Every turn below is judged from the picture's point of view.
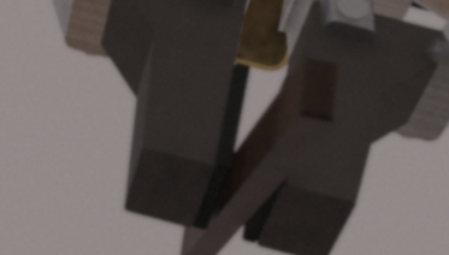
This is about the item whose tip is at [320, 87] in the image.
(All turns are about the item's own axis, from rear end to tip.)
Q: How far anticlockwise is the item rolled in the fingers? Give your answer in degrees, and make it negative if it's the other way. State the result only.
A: 5
